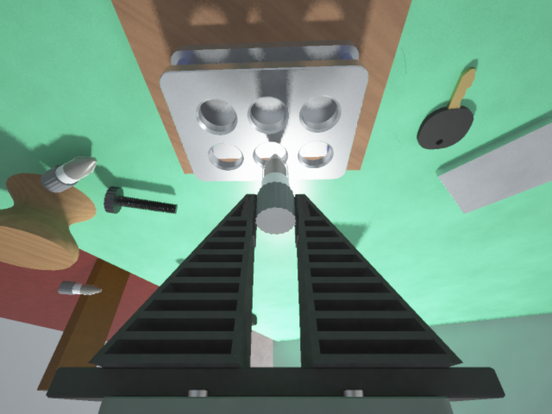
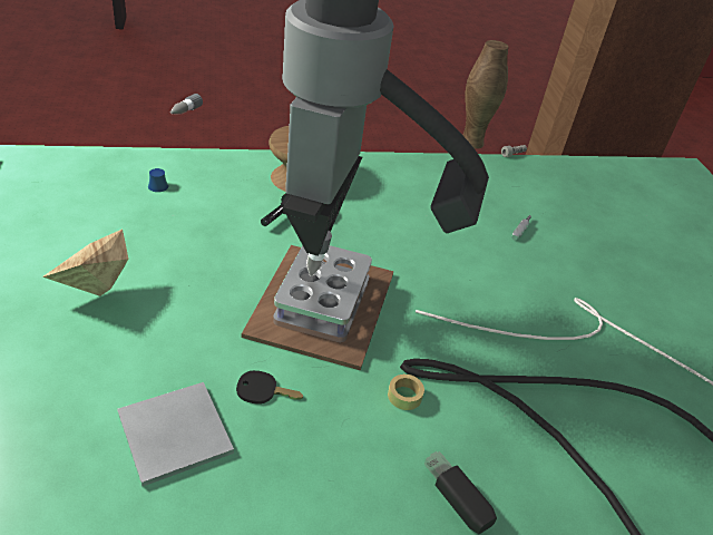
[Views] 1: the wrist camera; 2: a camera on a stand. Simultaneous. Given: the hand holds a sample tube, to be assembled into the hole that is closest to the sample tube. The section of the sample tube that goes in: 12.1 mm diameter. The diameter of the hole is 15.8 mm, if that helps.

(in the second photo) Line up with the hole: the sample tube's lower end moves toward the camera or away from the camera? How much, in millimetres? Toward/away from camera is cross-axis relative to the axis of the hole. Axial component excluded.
3 mm away
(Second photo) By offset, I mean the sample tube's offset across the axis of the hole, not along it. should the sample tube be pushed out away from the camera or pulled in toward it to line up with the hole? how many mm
pushed out away from the camera, 3 mm
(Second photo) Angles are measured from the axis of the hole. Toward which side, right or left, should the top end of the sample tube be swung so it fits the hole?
left
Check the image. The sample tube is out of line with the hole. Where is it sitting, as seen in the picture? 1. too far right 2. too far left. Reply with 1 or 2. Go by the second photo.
1
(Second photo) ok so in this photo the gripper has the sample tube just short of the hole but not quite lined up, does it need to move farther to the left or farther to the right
farther to the left
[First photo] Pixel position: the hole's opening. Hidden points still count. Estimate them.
[270, 156]
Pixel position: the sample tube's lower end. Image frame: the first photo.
[275, 155]
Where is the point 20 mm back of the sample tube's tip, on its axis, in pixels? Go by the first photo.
[275, 181]
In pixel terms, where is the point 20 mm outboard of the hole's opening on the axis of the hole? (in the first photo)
[269, 186]
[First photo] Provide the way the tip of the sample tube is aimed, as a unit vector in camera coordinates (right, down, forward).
[-0.01, -0.71, 0.71]
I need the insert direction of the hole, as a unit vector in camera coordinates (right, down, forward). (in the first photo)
[0.00, -0.79, 0.61]
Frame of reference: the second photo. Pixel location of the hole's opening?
[309, 274]
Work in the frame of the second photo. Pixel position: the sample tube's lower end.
[311, 275]
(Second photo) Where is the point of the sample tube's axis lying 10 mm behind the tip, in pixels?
[313, 266]
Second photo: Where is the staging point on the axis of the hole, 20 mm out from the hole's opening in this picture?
[311, 254]
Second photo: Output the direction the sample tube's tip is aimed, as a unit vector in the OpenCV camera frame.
[-0.23, 0.72, 0.66]
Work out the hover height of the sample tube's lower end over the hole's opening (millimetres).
2
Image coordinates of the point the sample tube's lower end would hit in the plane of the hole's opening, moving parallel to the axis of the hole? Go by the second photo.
[311, 276]
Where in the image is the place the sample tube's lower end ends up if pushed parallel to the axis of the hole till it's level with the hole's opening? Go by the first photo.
[275, 153]
